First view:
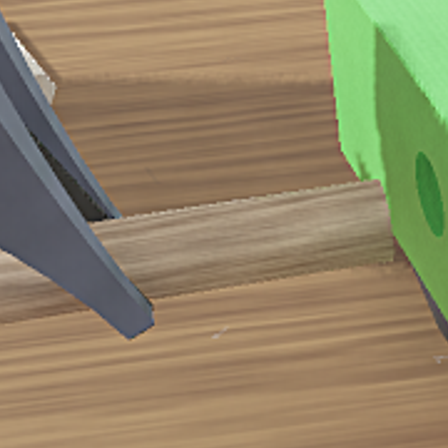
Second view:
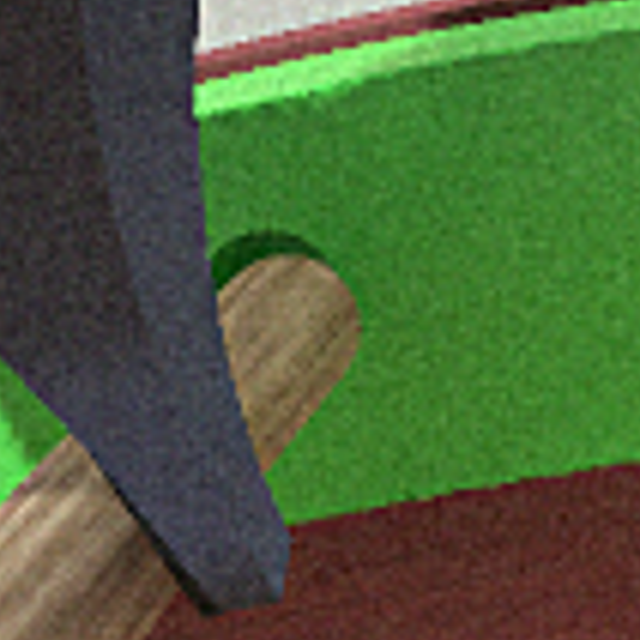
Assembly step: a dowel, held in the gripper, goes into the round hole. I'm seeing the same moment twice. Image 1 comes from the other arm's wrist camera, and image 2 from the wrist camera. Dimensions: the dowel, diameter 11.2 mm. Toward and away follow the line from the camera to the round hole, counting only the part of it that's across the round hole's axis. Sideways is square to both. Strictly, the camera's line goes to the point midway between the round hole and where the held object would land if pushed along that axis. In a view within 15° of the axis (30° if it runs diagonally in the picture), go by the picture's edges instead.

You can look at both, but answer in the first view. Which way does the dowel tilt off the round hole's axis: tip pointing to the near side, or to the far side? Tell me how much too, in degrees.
near side, 5°
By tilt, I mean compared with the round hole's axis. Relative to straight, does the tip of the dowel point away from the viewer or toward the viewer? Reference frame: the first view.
toward
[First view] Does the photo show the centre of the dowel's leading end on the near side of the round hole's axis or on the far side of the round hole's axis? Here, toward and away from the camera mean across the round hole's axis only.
near side
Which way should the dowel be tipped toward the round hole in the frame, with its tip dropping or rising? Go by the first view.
rising
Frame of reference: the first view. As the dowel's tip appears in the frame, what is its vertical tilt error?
Tip tilted down
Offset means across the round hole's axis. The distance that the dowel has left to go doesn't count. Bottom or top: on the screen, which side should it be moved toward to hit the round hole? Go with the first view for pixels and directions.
top
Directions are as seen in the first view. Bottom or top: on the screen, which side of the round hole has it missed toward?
bottom
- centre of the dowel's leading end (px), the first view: [384, 220]
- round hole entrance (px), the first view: [429, 195]
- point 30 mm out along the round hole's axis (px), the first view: [223, 242]
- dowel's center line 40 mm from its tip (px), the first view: [93, 266]
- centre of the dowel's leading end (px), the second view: [288, 327]
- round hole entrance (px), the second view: [266, 304]
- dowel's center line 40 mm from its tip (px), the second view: [69, 574]
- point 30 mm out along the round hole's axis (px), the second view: [163, 451]
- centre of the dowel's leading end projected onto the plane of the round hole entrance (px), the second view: [309, 295]
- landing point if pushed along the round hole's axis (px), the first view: [438, 208]
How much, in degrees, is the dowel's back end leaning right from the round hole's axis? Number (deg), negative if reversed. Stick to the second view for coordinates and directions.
-5
